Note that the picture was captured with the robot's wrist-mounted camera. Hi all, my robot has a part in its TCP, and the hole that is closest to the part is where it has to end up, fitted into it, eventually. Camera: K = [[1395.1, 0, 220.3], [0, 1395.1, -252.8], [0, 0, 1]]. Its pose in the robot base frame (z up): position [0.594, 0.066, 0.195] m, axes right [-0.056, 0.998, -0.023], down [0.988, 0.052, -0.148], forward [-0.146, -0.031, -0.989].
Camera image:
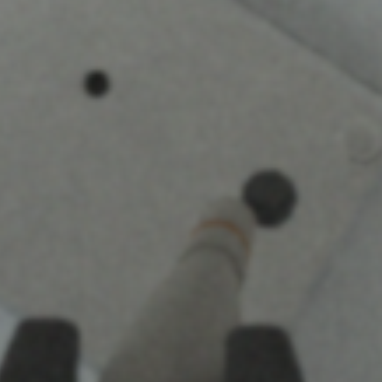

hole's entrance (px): (269, 199)
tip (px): (227, 226)
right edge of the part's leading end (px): (256, 227)
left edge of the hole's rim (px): (240, 199)
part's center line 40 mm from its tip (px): (181, 354)
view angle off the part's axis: 14°
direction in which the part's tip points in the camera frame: [0.09, 0.11, 0.99]
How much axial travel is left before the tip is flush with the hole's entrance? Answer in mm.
Unclear from nearly end-on: roughly 22 to 41 mm. A side view would help.
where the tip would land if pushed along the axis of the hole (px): (231, 181)
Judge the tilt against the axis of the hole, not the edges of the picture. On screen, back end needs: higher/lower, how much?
Higher, 2°
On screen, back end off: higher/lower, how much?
Lower, 2°
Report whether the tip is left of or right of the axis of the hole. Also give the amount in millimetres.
left, 4.5 mm
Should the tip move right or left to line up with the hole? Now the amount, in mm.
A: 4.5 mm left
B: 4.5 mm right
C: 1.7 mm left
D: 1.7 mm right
B
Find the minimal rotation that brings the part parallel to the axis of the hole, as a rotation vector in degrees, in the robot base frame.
[-4, -3, 0]
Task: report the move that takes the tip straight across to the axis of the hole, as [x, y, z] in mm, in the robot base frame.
[1.8, 4.7, 0.0]
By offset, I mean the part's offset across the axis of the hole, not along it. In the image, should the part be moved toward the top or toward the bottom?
Bottom
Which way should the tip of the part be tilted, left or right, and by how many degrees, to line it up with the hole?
Left, 4 degrees
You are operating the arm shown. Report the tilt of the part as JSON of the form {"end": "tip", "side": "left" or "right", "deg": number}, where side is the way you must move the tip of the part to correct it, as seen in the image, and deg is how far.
{"end": "tip", "side": "left", "deg": 4}
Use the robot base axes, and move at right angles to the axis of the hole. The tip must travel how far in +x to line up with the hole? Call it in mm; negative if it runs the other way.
1.8
